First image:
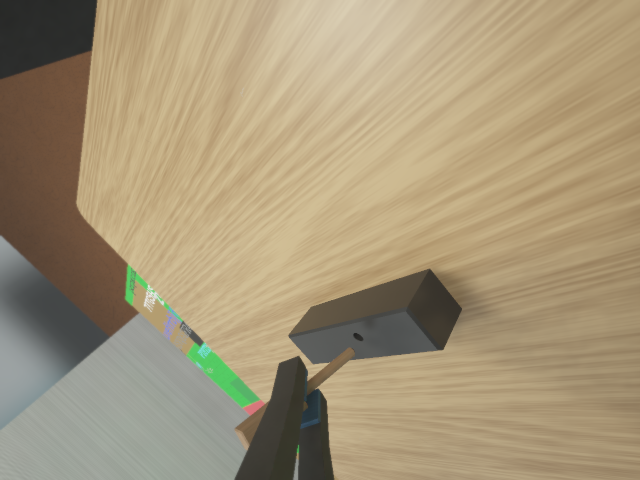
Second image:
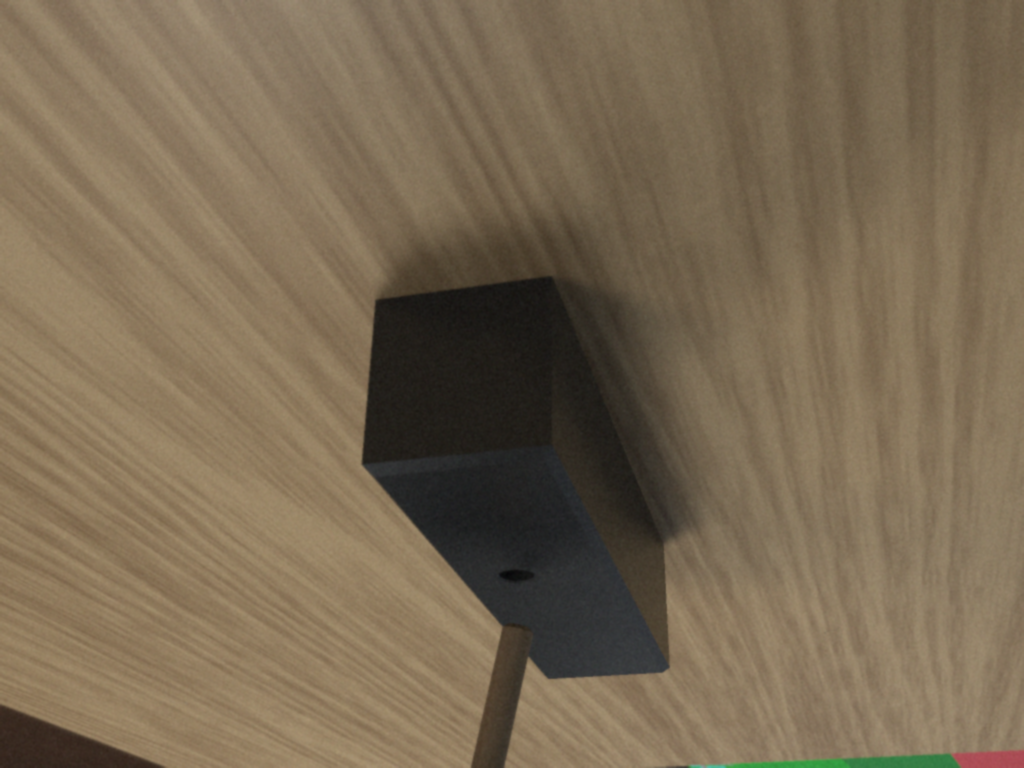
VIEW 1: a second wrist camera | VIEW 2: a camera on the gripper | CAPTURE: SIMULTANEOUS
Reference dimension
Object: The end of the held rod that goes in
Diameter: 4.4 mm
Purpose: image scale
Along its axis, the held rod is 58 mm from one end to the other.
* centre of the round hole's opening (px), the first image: (358, 337)
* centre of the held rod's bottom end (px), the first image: (352, 350)
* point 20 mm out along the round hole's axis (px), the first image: (335, 371)
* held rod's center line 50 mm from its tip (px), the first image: (261, 426)
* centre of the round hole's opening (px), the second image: (516, 576)
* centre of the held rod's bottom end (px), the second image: (518, 625)
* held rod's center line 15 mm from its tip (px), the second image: (494, 735)
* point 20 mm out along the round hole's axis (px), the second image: (514, 717)
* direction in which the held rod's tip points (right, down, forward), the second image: [0.22, -0.92, 0.33]
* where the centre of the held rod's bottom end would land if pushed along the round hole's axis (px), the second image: (519, 573)
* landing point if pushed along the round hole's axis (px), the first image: (360, 338)
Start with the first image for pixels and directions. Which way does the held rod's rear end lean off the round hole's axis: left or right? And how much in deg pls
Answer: left, 15°
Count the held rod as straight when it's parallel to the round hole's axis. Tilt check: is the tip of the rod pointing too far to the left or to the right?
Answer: right
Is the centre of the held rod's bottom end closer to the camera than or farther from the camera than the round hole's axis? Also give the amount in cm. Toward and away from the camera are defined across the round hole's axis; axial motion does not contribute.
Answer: closer, 0.07 cm
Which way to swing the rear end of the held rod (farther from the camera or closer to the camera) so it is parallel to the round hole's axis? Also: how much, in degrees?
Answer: farther, 1°
